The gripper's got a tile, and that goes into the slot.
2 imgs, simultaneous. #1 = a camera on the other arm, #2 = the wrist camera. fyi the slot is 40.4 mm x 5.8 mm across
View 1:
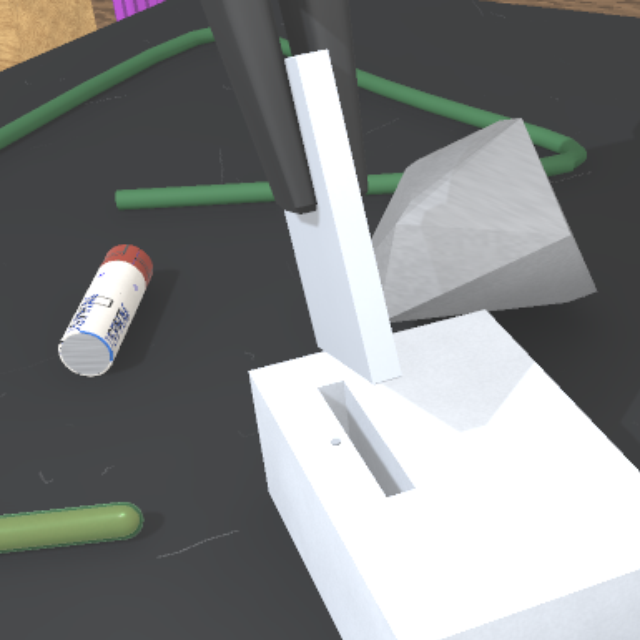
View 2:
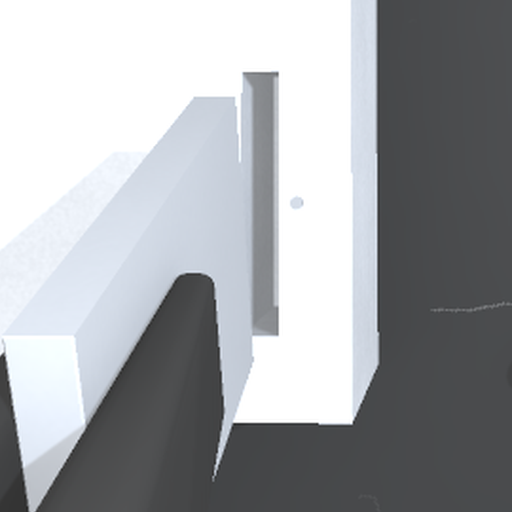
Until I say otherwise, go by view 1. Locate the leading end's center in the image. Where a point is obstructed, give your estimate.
(356, 360)
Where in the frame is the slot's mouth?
(363, 434)
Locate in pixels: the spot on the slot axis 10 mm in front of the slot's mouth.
(359, 392)
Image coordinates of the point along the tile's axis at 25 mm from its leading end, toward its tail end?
(326, 233)
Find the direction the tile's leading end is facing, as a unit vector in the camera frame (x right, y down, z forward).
[0.20, 0.93, 0.29]
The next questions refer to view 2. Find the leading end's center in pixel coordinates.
(225, 233)
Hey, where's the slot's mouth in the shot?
(259, 203)
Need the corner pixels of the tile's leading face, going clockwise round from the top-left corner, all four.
(194, 95), (236, 95), (254, 360), (216, 360)
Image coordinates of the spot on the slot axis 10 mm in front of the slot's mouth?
(243, 210)
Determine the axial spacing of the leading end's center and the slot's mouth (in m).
0.0155 m
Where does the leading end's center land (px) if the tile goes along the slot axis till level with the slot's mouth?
(253, 220)
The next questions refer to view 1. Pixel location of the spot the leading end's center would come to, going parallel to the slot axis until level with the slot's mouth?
(363, 426)
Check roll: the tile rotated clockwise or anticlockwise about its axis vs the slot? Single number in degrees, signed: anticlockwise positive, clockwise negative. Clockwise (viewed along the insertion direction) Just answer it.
-1
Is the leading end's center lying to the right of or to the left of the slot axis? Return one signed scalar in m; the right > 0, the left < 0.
0.0002
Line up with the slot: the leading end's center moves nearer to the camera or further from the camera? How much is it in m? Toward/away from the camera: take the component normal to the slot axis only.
nearer, 0.0028 m
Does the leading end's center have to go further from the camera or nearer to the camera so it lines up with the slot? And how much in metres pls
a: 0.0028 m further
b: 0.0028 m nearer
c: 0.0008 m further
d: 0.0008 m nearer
b
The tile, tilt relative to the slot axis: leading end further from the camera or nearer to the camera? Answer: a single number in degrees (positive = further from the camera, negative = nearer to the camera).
-18
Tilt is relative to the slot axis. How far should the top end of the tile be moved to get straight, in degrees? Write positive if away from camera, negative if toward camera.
-18°
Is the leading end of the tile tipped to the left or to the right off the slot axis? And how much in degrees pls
right, 7°
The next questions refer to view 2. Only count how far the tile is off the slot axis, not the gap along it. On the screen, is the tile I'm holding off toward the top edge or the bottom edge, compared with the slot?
bottom
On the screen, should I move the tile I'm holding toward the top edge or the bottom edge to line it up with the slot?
top
